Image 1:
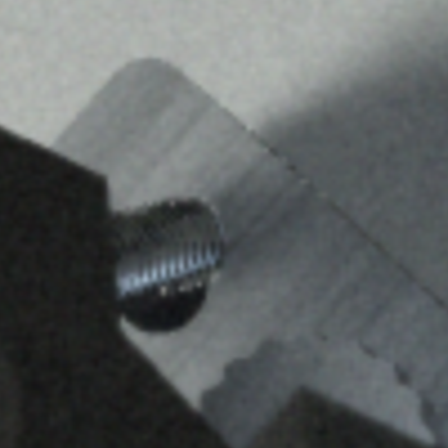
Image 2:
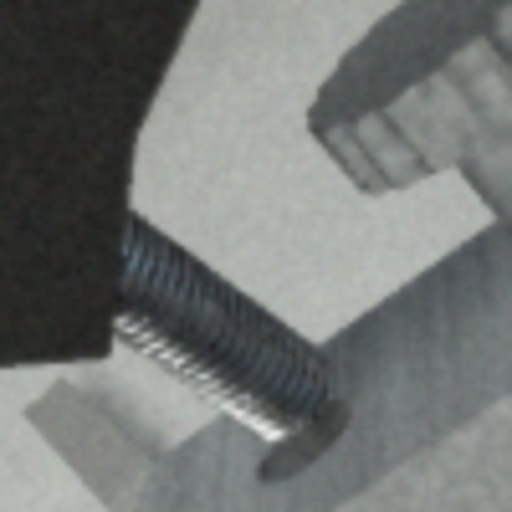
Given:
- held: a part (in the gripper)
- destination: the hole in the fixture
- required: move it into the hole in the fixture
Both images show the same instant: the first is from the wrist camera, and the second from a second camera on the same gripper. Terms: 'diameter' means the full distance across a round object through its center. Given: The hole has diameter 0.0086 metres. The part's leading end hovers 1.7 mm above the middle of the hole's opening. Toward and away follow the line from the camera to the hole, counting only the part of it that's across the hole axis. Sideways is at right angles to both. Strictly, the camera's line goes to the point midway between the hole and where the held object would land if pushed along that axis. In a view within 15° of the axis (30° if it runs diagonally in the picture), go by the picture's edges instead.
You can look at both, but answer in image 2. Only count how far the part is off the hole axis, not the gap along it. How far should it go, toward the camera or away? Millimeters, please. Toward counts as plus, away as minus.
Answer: +5 mm
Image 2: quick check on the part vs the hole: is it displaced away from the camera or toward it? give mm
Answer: away from the camera, 5 mm
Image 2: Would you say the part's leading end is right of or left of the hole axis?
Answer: right
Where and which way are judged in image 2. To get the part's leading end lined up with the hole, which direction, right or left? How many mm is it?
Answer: left, 1 mm
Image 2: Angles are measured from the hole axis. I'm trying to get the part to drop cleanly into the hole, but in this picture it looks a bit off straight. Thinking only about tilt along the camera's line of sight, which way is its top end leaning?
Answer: Toward the camera
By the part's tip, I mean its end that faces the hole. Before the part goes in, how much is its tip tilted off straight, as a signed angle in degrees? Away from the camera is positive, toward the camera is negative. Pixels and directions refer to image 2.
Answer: +24°
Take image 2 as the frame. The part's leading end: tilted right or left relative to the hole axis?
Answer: right
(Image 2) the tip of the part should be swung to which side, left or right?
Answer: left
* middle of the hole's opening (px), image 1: (160, 285)
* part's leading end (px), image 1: (191, 240)
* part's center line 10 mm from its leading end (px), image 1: (122, 258)
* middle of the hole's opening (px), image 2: (305, 441)
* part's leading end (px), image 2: (291, 395)
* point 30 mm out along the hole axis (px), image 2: (32, 132)
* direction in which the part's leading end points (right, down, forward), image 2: [0.69, 0.36, 0.62]
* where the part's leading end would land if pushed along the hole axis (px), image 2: (305, 411)
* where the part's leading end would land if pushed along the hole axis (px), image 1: (197, 243)
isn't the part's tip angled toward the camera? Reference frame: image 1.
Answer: yes
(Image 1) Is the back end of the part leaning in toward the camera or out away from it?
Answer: away
